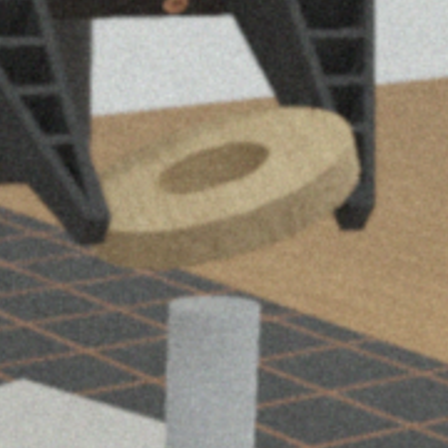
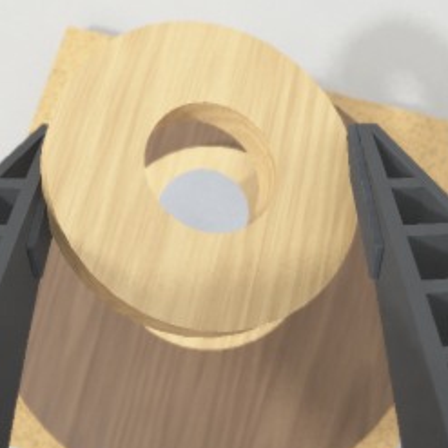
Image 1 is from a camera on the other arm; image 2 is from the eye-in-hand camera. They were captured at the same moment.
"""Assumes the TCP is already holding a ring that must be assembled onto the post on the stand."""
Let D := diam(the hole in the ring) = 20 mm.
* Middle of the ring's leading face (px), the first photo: [222, 205]
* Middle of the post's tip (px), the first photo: [214, 304]
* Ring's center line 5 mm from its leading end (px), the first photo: [215, 178]
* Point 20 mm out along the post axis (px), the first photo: [218, 189]
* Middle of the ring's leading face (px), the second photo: [197, 181]
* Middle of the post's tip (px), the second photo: [202, 213]
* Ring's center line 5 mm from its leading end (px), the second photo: [207, 170]
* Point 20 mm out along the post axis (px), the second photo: [196, 190]
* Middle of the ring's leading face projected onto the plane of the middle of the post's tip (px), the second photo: [202, 203]
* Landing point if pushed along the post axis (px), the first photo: [218, 306]
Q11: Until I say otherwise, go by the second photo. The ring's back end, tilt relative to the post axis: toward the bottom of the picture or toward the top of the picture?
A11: Up
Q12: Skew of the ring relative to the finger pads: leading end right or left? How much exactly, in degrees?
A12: Left, 20.0°
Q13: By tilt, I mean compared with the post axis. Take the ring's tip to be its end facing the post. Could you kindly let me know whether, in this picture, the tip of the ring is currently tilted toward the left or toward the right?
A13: The tip is tilted toward the left.
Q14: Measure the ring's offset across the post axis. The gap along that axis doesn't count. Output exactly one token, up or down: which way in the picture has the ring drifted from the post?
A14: up
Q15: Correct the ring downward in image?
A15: Yes
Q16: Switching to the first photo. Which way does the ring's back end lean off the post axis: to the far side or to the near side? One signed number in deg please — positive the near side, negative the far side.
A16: +14.5
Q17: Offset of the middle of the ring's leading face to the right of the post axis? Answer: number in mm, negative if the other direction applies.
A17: +0.7
